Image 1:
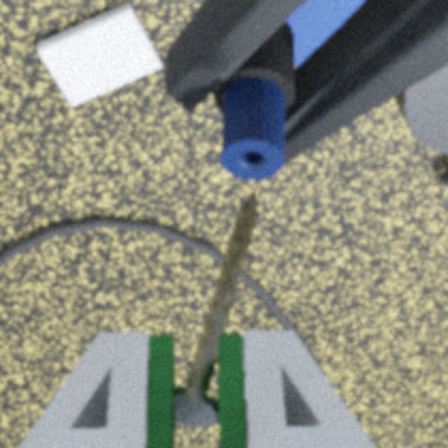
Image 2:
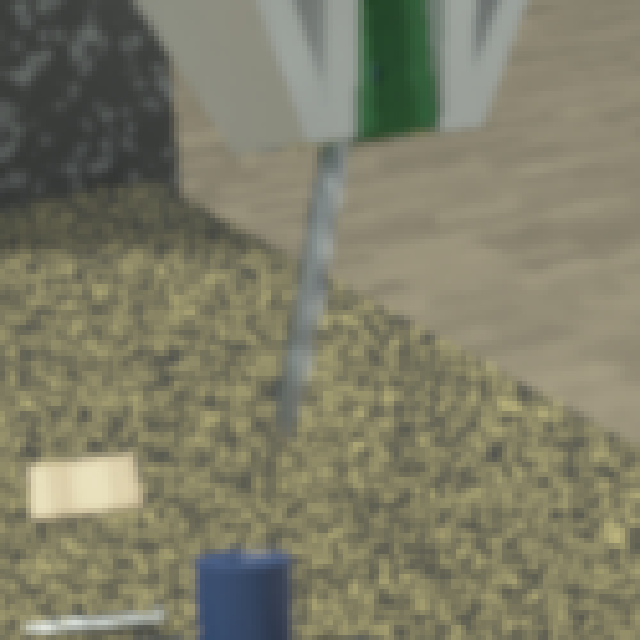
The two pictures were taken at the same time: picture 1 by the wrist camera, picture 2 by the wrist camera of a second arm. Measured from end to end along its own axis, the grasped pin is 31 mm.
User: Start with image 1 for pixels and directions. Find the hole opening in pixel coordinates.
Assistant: [252, 160]
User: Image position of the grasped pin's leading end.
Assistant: [254, 192]
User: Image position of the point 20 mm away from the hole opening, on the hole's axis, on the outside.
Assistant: [248, 289]
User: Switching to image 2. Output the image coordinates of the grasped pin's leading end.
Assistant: [281, 448]
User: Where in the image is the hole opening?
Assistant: [241, 558]
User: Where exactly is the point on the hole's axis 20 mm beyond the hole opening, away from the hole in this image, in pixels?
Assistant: [230, 328]
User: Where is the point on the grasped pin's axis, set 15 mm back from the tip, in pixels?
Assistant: [314, 267]
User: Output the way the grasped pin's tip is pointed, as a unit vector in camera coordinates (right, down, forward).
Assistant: [-0.17, 0.96, 0.21]
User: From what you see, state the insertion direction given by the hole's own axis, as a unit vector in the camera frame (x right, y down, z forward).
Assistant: [0.05, 0.97, 0.25]
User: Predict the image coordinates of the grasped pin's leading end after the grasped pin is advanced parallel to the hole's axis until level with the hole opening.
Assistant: [287, 566]
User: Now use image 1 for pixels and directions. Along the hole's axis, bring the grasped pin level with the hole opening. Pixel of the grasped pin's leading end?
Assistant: [256, 129]
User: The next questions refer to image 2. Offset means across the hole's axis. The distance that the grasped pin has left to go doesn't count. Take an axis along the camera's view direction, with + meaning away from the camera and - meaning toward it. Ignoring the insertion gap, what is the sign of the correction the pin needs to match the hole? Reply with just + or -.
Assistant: +
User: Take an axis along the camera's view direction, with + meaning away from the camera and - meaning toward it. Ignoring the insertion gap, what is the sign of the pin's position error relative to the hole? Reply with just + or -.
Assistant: -
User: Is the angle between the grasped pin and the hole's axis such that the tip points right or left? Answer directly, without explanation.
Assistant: left
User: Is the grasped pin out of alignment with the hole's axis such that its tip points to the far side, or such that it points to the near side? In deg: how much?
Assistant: 2° to the near side
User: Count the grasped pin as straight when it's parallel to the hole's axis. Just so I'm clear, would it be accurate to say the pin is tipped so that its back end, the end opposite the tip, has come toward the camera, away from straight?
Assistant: No
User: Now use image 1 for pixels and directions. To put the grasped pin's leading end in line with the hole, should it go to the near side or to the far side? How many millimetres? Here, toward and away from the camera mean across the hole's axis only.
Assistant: 6.3 mm to the far side
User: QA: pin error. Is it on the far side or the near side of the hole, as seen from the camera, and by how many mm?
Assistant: Near side, 6.3 mm
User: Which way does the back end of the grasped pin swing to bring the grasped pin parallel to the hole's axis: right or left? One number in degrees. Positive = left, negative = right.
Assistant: -11
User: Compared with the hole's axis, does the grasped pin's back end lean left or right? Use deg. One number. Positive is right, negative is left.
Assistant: -11
